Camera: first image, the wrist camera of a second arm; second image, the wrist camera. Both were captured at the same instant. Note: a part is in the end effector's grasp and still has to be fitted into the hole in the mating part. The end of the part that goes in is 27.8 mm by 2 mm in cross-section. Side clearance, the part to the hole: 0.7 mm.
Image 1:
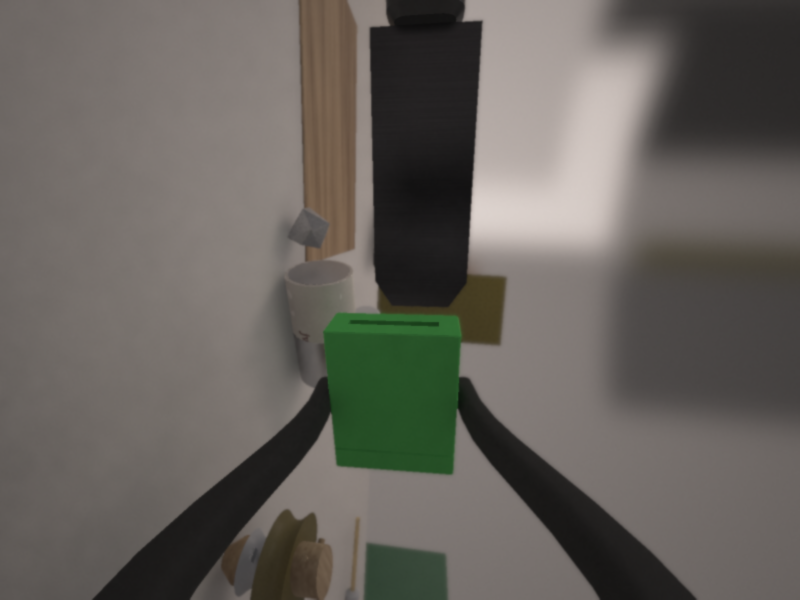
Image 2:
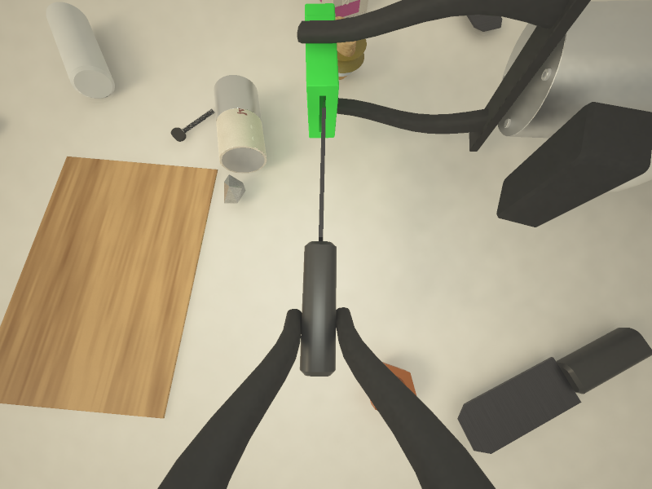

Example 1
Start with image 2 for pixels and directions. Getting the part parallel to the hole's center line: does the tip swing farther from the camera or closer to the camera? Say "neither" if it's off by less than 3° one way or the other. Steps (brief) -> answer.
If it were straight, the part would be seen about 51° from end-on
It's seen about 50° from end-on
Its tail end leans 51 - 50 = 1° closer to the camera, so its tip points farther from the camera
Answer: neither
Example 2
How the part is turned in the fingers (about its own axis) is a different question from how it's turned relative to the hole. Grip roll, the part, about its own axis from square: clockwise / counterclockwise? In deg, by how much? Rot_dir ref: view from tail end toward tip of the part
0°
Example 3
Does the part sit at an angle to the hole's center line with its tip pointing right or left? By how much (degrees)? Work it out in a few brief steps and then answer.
Tip at (323, 114)
50 mm back along its center line: (321, 200)
If it were straight, that would be at (327, 200)
The difference has a component of 5.4 px left
At about 2.02 px/mm, that's 5.4 / 2.02 = 2.7 mm
Its tail end leans asin(2.7 / 50) = 3° that way, so its tip points right
Answer: 3° right
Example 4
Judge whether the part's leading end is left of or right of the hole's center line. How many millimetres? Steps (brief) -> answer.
Tip at (323, 114), hole at (322, 115)
Gap along the axis ≈ 6.2 mm
Pushed straight in, it lands at (323, 104)
Its miss has a component of 1.6 px right
Scale that way ≈ 1.79 px/mm
Offset = 1.6 / 1.79 = 0.9 mm
Answer: 0.9 mm right
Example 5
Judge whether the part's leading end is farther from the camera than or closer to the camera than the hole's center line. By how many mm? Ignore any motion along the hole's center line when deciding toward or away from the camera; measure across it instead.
8.5 mm closer
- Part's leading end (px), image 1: (419, 306)
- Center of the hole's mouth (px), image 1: (393, 323)
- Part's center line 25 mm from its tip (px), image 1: (421, 224)
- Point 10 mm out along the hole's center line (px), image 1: (392, 293)
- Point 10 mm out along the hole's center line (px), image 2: (322, 130)
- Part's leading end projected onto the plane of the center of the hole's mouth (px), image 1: (419, 324)
